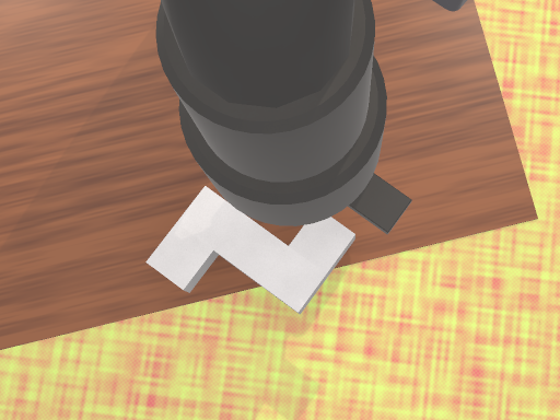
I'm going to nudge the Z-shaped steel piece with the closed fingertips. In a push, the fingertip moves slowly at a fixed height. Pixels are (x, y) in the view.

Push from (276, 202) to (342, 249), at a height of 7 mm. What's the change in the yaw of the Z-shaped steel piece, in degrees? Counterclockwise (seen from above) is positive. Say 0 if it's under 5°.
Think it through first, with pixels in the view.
In the view, it goes mostly right.
The center of mass is at (252, 250).
The push's line passes above the center of mass.
Pushing right, above the center of mass, turns it clockwise.
Answer: -21
